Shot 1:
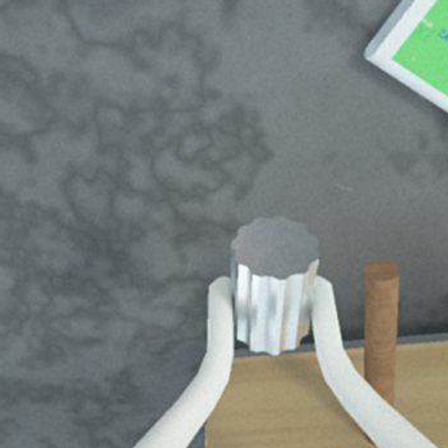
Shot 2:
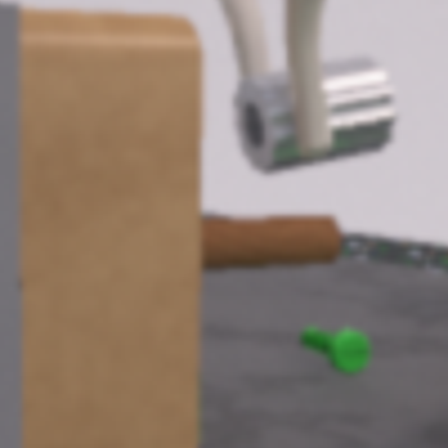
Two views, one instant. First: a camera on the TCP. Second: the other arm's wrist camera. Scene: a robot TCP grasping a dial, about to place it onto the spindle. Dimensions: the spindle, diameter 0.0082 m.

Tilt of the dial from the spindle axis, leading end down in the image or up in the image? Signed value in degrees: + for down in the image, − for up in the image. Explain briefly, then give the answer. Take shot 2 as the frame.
Leading end at (253, 125)
20 mm back along its center line: (354, 106)
If it were straight, that would be at (349, 125)
The difference has a component of 18.2 px up in the image
At about 5.6 px/mm, that's 18.2 / 5.6 = 3.2 mm
Its tail end leans asin(3.2 / 20) = 9° that way, so its leading end points down in the image
=> 9

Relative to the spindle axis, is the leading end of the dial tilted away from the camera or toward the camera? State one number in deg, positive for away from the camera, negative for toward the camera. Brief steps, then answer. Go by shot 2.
Leading end at (253, 125)
20 mm back along its center line: (354, 106)
If it were straight, that would be at (349, 125)
The difference has a component of 7.3 px toward the camera
At about 3.02 px/mm, that's 7.3 / 3.02 = 2.4 mm
Its tail end leans asin(2.4 / 20) = 7° that way, so its leading end points away from the camera
=> 7

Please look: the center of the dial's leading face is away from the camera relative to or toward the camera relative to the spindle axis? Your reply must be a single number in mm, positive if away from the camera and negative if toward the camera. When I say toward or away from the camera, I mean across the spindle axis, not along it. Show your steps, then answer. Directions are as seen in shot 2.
Shot 2: leading end at (253, 125), spindle at (328, 239)
Shot 1: leading end at (270, 320), spindle at (381, 270)
Let g be the gap along the axis, d the offset away from shot 2's camera, and s the offset downward in shot 2
s ≈ -19.3 mm
In shot 2 it looks -12.0 mm out along the axis: 0.85 g - 0.53 d - 0.02 s = -12.0
In shot 1 it looks -23.8 mm across the axis (right is positive): -0.99 d - 0.12 s = -23.8
Solving: g = 1.9 mm, d = 26.4 mm
=> 26.4
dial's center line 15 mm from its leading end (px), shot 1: (273, 275)
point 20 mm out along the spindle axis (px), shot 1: (383, 201)
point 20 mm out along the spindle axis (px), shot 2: (427, 234)
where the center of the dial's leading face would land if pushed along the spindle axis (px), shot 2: (244, 125)
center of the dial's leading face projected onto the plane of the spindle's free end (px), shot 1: (270, 327)
